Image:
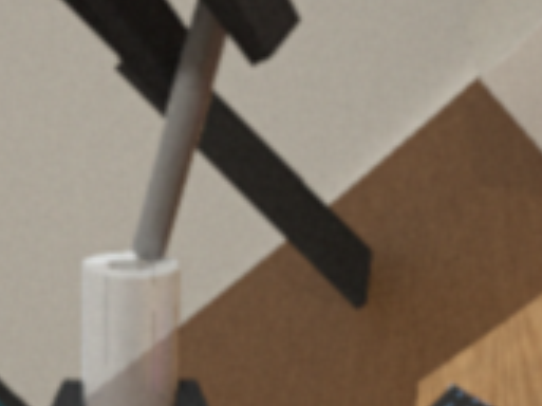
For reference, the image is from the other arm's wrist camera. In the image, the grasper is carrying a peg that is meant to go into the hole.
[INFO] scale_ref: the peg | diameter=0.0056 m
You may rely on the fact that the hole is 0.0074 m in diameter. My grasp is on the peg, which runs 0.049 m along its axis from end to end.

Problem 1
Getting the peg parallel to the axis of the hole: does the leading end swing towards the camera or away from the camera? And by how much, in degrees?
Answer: 15 degrees towards

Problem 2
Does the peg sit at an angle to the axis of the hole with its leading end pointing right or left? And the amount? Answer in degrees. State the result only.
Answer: 13 degrees left

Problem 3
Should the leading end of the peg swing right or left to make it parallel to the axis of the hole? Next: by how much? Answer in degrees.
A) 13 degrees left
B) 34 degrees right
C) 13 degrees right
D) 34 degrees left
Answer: C

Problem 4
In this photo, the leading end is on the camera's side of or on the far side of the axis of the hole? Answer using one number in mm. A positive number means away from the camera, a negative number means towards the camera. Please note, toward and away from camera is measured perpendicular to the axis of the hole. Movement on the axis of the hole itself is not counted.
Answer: 2.9

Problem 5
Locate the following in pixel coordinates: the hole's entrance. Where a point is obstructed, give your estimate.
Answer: (130, 264)

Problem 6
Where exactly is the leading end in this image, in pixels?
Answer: (147, 254)

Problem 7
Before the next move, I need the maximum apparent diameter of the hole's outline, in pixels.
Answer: 47

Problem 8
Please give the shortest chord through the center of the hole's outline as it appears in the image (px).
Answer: 12

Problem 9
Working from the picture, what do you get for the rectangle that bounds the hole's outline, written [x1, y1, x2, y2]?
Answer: [107, 258, 154, 270]

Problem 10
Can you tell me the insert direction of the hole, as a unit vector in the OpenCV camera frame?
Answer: [-0.01, 0.99, 0.11]

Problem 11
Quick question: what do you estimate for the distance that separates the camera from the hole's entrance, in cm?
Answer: 13.5 cm

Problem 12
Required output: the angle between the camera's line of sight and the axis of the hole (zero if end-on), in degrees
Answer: 75

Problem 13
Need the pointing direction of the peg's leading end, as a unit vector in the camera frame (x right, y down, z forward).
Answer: [-0.23, 0.90, 0.36]

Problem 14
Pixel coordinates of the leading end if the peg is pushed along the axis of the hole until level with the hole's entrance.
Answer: (147, 260)

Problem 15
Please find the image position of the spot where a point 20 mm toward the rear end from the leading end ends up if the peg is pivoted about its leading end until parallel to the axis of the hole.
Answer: (148, 128)
